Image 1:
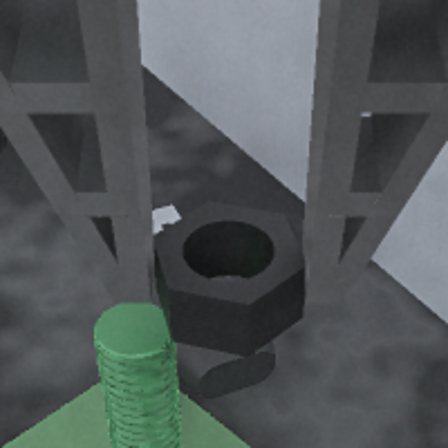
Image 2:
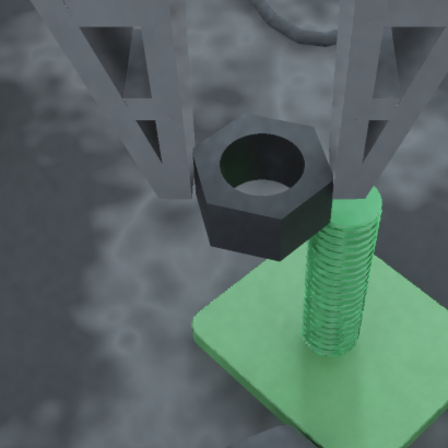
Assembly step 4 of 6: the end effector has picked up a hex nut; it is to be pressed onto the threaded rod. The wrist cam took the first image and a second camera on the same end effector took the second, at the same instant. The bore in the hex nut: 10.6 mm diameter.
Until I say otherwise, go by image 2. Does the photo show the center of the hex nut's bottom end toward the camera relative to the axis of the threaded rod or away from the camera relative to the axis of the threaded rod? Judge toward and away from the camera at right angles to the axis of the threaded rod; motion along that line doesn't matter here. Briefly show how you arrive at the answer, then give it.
Image 2: leading end at x=262, y=209, threaded rod at x=346, y=199
Image 1: leading end at x=228, y=305, threaded rod at x=133, y=327
Let g be the gap along the axis, d the offset away from image 2's camera, and s the offset to the right in image 2
s ≈ -11.2 mm
In image 2 it looks -2.5 mm out along the axis: 0.67 g + 0.74 d + 0.05 s = -2.5
In image 1 it looks 1.5 mm out along the axis: 0.72 g - 0.68 d + 0.15 s = 1.5
Solving: g = 1.0 mm, d = -3.6 mm
=> Toward
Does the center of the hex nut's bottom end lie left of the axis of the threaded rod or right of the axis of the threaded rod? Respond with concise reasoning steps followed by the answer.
Leading end at x=262, y=209, threaded rod at x=346, y=199
Gap along the axis ≈ 1.1 mm
Pushed straight on, it lands at x=262, y=214
Its miss has a component of 83.4 px left
Scale that way ≈ 7.45 px/mm
Offset = 83.4 / 7.45 = 11.2 mm
=> Left
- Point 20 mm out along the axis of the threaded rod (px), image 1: x=118, y=188
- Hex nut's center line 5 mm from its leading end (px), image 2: x=262, y=183
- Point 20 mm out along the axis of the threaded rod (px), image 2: x=361, y=82
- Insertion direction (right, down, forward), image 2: [0.00, 0.54, 0.84]
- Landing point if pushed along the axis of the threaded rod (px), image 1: x=228, y=312
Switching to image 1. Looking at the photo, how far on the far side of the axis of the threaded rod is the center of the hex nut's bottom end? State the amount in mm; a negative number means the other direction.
1.9
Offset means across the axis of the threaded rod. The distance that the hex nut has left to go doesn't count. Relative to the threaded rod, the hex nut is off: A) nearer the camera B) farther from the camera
B
